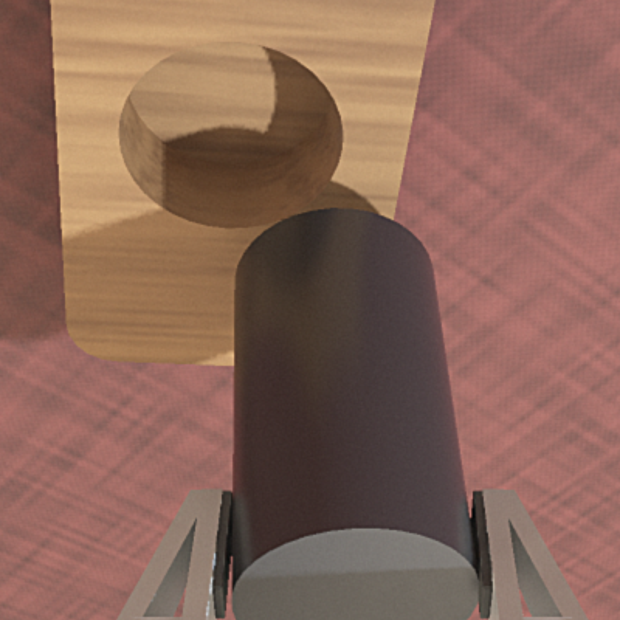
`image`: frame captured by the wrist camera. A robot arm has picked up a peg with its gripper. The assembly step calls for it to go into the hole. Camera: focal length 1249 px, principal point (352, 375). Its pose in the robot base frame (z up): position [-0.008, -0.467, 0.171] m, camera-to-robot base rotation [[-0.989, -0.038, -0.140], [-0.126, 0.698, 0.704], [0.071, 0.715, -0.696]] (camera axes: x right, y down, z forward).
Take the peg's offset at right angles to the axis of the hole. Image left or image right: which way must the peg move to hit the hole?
Image left
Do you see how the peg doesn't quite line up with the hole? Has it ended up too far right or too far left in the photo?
It's ended up too far right.
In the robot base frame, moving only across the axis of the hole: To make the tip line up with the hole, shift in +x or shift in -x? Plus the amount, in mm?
+x, 17 mm
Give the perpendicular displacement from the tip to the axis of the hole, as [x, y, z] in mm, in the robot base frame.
[16.5, -18.1, 0.0]
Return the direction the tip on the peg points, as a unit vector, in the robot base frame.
[-0.01, -0.04, -1.00]
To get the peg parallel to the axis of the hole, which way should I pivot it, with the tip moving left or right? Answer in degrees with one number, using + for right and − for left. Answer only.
-1
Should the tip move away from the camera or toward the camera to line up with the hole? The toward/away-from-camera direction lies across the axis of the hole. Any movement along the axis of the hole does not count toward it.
toward
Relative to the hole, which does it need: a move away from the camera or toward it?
toward
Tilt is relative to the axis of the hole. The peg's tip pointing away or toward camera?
toward
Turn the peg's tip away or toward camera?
away
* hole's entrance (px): (231, 140)
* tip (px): (334, 284)
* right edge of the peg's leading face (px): (433, 281)
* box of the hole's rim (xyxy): [119, 41, 343, 228]
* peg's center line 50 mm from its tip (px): (353, 562)
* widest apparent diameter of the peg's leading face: 199 px
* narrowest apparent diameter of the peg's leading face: 144 px
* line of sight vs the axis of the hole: 35°
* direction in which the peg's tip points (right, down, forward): [-0.06, -0.74, 0.67]
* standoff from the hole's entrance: 10 mm
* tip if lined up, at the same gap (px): (232, 182)
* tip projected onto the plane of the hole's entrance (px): (330, 243)
